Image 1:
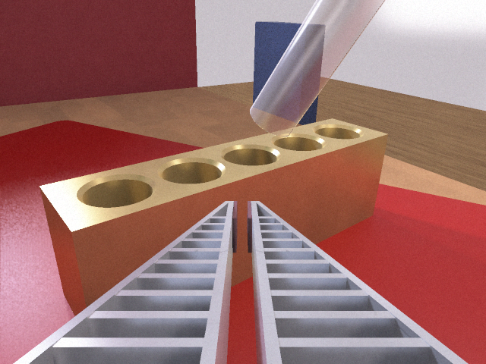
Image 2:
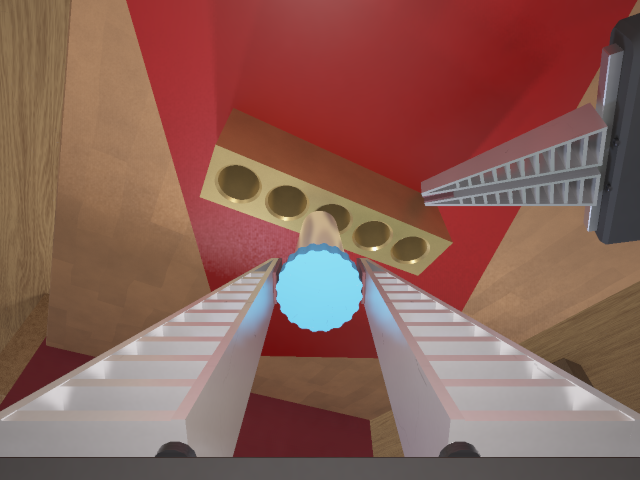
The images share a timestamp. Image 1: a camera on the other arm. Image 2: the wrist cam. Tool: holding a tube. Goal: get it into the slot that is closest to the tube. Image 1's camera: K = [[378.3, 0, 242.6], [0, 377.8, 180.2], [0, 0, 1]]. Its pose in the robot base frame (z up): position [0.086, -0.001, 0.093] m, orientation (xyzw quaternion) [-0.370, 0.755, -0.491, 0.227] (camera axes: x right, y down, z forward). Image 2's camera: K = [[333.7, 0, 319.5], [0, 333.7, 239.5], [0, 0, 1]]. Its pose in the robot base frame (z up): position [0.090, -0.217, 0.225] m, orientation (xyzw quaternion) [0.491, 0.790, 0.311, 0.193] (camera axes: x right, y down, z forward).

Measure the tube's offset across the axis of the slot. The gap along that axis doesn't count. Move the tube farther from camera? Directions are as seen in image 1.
No

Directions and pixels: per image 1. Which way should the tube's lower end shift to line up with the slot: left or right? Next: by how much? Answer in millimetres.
left, 9.9 mm

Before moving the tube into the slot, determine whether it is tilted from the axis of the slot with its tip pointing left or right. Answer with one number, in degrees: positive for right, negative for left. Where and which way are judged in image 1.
-28

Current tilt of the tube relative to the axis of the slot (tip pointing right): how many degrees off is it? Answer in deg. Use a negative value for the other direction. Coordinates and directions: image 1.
-28

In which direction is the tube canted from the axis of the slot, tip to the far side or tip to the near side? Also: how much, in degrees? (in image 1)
far side, 12 degrees
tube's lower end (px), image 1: [269, 122]
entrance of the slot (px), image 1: [250, 154]
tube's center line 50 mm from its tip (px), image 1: [321, 44]
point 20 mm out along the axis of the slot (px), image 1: [251, 119]
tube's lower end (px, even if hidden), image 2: [319, 228]
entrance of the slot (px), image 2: [331, 220]
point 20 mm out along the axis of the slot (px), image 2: [332, 237]
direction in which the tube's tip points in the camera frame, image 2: [0.00, -0.22, 0.97]
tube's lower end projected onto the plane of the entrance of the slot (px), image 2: [319, 214]
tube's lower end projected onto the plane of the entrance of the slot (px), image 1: [267, 150]
